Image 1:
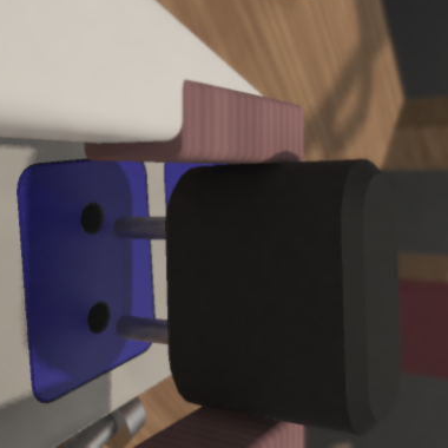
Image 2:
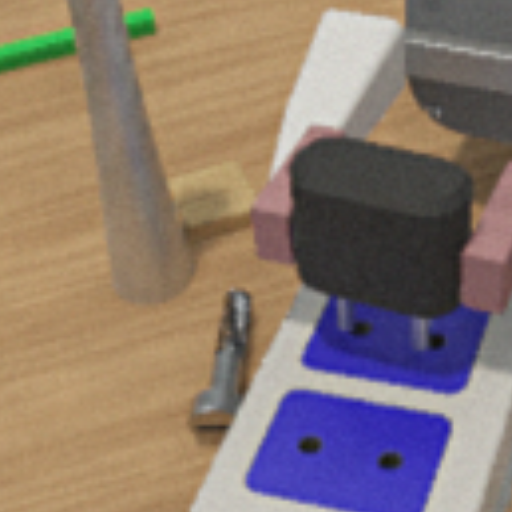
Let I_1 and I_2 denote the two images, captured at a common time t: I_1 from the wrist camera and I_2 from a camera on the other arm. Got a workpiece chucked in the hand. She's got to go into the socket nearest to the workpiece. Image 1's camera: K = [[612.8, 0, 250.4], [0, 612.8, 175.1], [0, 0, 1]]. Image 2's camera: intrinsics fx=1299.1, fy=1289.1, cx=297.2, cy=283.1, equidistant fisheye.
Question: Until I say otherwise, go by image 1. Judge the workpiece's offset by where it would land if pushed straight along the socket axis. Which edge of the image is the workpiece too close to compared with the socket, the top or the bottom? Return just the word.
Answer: bottom

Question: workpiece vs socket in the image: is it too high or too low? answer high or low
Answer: low

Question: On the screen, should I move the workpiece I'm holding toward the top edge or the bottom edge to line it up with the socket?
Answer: top

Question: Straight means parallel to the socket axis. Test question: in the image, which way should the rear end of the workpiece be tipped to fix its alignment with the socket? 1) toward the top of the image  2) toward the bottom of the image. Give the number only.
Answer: 2

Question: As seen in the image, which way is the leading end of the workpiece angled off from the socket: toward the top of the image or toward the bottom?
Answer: bottom

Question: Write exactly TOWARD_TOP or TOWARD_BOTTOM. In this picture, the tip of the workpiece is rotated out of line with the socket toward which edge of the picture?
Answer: TOWARD_BOTTOM

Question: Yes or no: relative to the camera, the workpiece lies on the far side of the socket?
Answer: Yes

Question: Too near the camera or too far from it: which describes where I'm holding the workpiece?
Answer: Too far from it.

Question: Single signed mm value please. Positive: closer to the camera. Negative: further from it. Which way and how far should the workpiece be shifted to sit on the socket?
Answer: 4

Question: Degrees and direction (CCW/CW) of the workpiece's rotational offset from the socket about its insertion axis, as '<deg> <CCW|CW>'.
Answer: 5 CW

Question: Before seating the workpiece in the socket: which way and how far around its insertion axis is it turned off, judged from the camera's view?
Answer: clockwise 5°

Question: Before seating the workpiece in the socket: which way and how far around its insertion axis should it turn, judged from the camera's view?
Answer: counterclockwise 5°
